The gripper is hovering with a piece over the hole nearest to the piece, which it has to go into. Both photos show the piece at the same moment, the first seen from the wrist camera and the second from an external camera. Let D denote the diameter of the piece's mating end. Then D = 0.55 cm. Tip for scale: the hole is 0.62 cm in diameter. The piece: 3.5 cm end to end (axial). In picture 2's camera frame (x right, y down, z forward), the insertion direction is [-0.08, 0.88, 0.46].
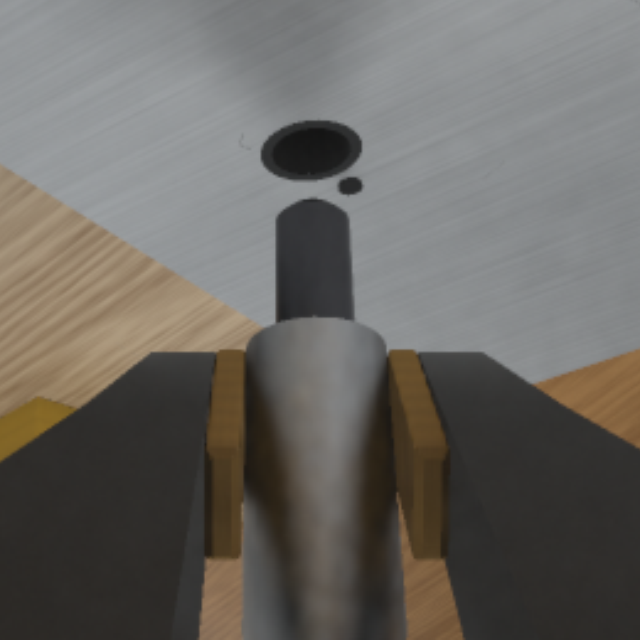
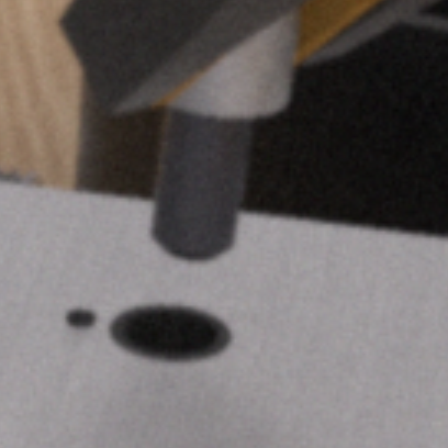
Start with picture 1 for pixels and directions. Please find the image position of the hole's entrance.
[311, 151]
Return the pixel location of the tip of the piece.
[312, 213]
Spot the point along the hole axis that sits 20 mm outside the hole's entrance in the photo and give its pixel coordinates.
[342, 395]
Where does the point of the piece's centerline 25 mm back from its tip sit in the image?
[322, 570]
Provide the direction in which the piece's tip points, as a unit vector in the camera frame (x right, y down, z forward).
[0.00, -0.75, 0.66]
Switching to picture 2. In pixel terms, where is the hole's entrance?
[170, 332]
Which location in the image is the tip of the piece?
[190, 249]
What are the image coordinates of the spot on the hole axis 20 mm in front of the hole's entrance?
[192, 47]
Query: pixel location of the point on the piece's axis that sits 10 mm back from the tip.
[211, 103]
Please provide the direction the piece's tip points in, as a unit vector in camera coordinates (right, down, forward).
[-0.13, 0.90, 0.41]
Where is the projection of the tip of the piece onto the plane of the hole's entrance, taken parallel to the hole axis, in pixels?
[184, 333]
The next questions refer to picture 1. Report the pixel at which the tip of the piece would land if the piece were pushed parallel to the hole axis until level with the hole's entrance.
[304, 146]
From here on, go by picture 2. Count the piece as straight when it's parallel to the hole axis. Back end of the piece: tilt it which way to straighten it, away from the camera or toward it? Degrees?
Toward the camera, 3°
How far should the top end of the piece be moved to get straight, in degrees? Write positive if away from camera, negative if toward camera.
-3°
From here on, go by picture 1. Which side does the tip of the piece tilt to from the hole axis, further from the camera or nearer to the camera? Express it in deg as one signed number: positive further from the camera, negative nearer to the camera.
1
